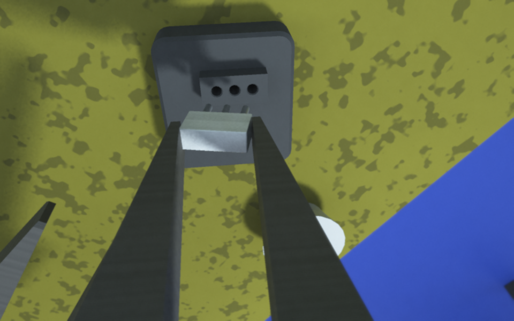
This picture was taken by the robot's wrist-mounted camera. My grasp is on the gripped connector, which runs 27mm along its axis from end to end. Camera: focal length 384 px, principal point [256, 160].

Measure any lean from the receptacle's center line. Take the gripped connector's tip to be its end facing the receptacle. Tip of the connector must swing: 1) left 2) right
1

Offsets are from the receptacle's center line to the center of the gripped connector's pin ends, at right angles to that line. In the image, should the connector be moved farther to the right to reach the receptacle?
Yes

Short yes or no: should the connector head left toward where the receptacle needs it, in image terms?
No

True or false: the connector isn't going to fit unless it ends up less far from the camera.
True

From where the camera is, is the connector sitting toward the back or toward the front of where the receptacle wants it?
back
